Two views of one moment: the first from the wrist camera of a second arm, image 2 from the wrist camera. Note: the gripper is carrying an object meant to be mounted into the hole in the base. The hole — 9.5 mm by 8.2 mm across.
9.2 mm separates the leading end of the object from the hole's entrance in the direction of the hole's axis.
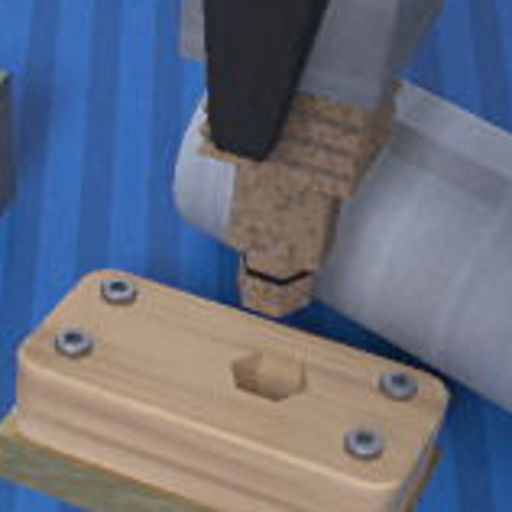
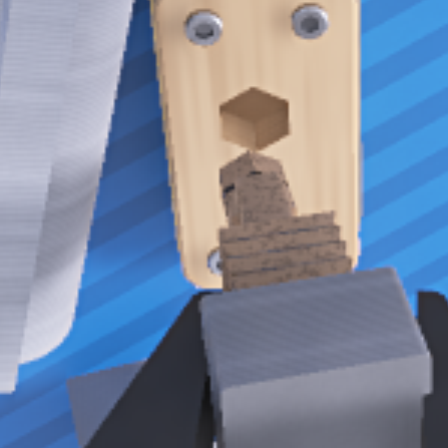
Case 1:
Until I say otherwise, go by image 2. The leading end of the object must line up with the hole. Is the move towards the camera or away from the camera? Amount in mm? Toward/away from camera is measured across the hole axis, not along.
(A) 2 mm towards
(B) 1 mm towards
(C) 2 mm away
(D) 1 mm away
A

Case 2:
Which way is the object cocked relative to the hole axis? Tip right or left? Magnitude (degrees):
left, 7 deg

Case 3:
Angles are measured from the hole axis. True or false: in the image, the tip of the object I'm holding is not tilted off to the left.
False

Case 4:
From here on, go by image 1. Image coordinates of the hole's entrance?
(269, 375)

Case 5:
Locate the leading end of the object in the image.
(272, 293)

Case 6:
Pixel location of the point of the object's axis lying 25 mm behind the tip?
(304, 78)

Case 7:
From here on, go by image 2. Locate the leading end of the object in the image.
(250, 178)

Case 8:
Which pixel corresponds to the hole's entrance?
(254, 120)

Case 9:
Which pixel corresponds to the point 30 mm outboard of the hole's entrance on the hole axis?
(270, 283)

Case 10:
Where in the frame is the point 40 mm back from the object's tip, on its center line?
(324, 429)

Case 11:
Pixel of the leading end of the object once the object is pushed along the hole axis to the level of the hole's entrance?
(246, 132)

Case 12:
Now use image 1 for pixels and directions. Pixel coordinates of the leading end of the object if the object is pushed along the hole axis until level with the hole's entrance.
(258, 365)
